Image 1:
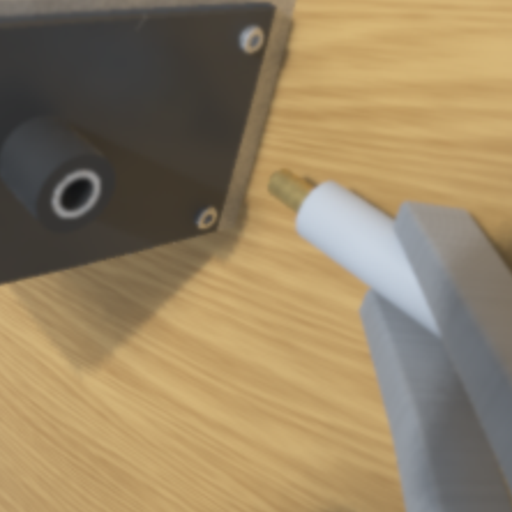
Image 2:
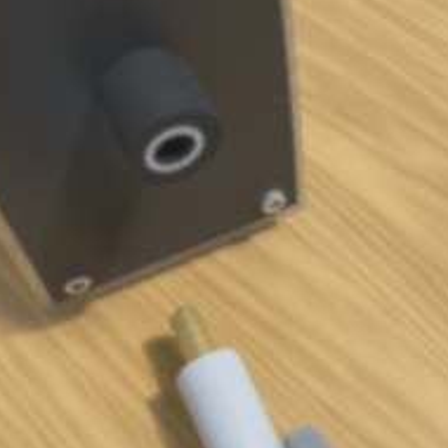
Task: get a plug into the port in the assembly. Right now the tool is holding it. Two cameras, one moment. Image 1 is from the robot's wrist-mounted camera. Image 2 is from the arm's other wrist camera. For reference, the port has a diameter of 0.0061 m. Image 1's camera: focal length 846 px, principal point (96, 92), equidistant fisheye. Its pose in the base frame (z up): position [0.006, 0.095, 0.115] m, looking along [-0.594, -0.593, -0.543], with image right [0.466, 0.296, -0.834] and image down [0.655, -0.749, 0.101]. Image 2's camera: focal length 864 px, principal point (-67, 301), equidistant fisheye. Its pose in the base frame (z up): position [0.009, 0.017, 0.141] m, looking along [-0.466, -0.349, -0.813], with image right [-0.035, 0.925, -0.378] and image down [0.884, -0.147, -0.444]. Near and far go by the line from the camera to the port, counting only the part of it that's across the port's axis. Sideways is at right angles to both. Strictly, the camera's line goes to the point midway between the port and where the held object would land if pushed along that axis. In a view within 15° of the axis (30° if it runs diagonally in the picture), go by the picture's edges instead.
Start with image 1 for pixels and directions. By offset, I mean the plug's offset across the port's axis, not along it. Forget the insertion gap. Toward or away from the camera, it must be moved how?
Toward the camera

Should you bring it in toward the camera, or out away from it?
In toward the camera

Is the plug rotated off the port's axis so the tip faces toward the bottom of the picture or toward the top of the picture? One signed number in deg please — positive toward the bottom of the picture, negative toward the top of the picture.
2.0

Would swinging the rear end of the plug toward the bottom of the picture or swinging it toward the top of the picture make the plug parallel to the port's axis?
down

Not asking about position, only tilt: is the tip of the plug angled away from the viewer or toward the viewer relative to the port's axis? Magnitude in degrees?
1.3° away

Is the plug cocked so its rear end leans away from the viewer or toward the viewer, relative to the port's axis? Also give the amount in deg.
1.3° toward

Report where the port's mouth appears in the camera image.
(76, 194)

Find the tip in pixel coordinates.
(275, 179)

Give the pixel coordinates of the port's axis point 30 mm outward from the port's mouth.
(202, 320)

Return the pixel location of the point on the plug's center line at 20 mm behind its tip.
(357, 236)

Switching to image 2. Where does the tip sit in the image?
(181, 313)

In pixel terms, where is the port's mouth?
(174, 149)

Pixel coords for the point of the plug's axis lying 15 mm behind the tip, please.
(217, 389)

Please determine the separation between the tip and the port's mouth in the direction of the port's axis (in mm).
0

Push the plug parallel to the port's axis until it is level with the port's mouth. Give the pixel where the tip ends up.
(181, 312)

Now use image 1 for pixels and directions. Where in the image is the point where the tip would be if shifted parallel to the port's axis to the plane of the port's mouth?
(275, 179)
